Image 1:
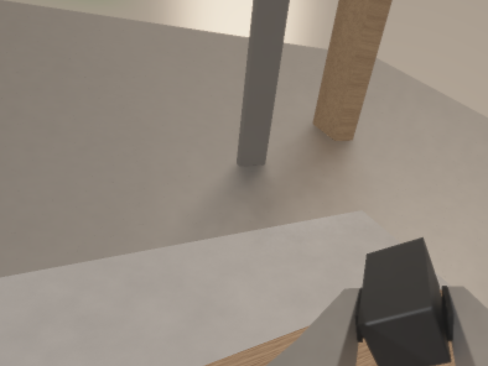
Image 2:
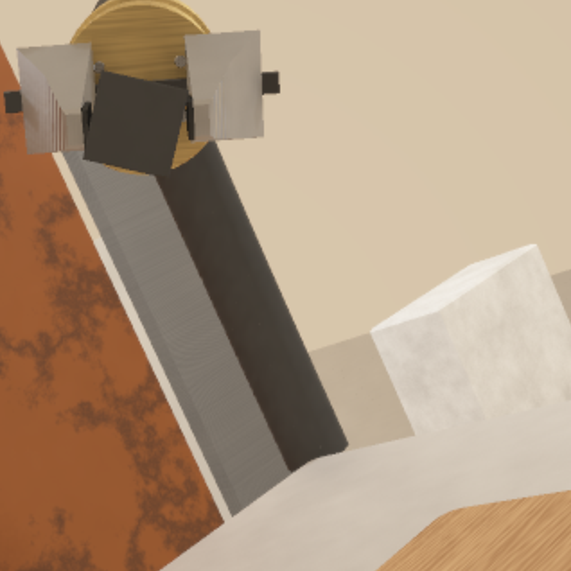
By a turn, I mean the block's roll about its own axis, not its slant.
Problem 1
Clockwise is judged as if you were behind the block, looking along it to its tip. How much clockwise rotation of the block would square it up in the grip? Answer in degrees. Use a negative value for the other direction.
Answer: 16.6
